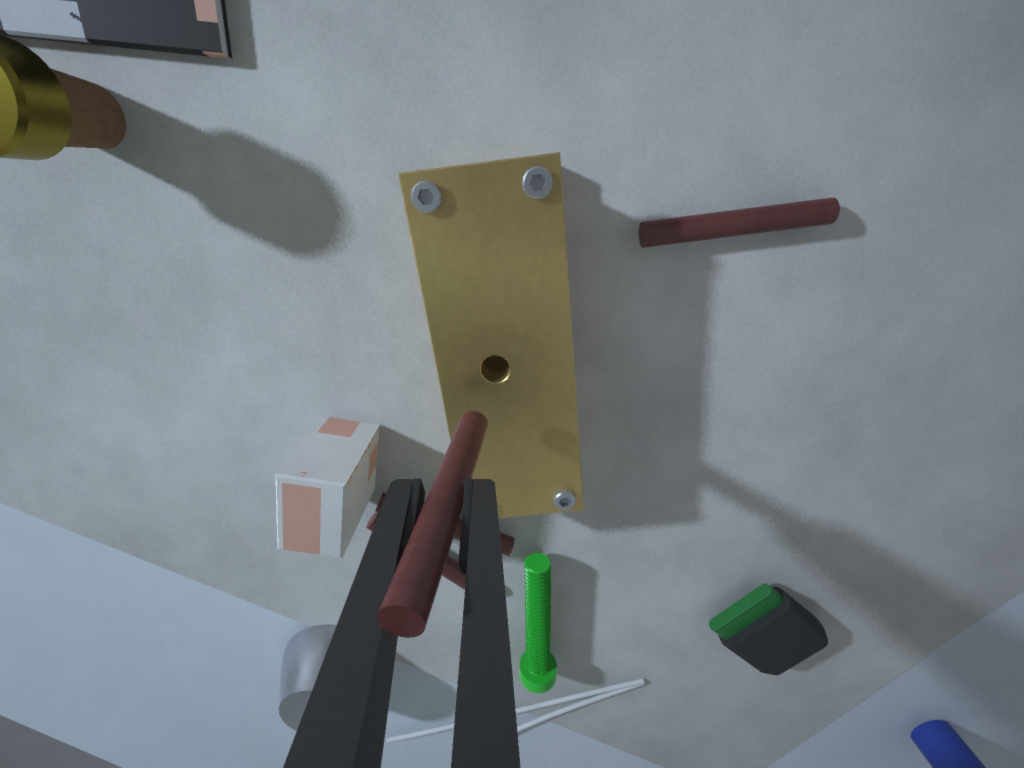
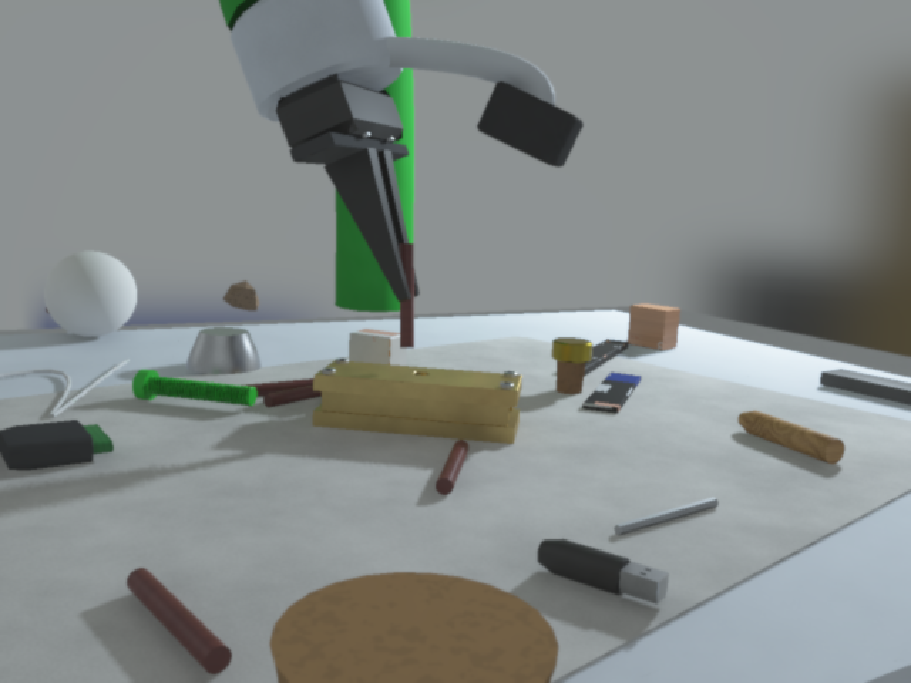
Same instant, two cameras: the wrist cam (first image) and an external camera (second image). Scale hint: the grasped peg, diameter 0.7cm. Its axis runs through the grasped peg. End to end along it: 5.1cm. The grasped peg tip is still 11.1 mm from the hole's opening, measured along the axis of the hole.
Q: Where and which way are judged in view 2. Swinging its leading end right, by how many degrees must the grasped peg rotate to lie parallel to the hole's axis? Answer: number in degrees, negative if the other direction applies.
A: -2
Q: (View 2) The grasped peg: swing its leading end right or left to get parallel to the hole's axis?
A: Left
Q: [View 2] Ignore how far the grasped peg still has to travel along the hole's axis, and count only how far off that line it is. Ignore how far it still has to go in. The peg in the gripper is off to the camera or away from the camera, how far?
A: Away from the camera, 7.5 mm.
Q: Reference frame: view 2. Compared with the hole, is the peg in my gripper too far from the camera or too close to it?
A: It's too far from the camera.
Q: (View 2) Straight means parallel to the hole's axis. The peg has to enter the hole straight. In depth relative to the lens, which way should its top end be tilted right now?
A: Toward the lens
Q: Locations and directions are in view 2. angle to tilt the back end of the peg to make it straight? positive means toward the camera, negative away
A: +8°
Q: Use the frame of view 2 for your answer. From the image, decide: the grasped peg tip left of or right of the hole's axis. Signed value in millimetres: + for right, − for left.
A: -7.8
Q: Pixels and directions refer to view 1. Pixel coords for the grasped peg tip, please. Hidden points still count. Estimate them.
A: (474, 423)
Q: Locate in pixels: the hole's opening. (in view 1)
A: (495, 369)
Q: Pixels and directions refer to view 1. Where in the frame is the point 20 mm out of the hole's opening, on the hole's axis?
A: (492, 403)
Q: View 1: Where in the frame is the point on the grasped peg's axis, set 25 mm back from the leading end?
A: (448, 494)
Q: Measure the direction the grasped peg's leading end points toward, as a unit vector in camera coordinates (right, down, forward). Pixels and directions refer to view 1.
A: [0.12, -0.45, 0.88]
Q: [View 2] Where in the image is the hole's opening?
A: (421, 373)
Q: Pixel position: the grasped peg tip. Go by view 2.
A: (406, 347)
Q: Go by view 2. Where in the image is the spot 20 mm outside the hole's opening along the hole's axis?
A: (423, 332)
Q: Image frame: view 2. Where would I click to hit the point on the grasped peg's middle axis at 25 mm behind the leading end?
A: (406, 296)
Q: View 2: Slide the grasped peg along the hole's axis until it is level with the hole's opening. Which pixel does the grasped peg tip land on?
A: (405, 369)
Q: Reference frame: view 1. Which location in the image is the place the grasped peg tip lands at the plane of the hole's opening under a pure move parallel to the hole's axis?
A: (477, 403)
